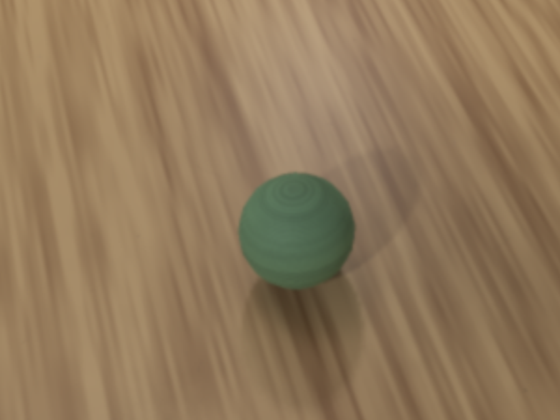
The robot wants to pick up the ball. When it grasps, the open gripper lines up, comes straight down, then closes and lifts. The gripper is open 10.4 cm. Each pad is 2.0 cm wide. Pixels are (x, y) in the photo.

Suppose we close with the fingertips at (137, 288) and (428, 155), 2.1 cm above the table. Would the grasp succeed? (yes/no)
yes
